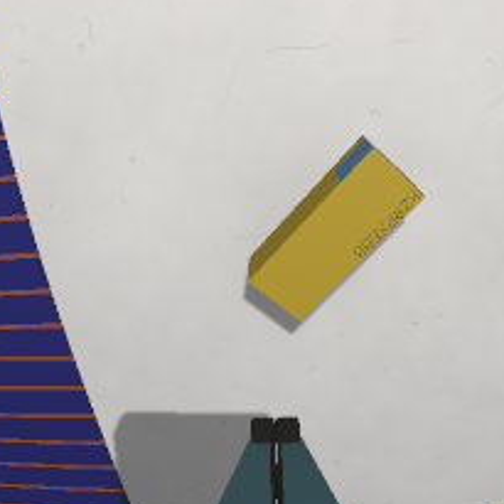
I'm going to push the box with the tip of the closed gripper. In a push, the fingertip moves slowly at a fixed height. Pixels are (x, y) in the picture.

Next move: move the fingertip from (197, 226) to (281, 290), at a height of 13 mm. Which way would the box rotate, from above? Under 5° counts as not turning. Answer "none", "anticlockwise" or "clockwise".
anticlockwise
